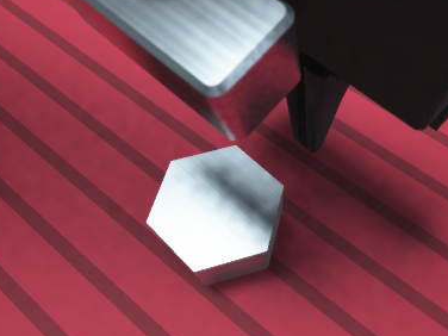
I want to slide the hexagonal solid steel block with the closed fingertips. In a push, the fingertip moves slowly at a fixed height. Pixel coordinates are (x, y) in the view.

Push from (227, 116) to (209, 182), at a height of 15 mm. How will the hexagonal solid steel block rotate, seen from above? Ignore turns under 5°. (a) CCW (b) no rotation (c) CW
a

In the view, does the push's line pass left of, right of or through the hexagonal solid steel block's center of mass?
Left of it
